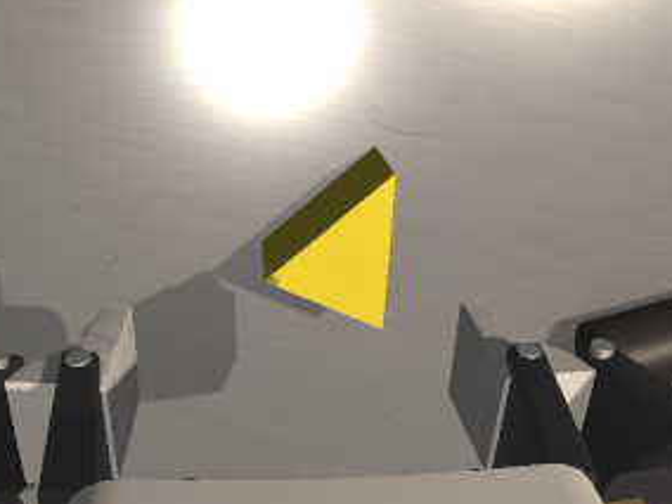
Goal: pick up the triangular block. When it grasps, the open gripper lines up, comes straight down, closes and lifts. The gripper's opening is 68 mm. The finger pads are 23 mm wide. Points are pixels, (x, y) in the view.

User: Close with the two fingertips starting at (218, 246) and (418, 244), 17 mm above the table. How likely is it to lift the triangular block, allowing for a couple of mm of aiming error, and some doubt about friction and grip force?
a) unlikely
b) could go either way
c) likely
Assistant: c
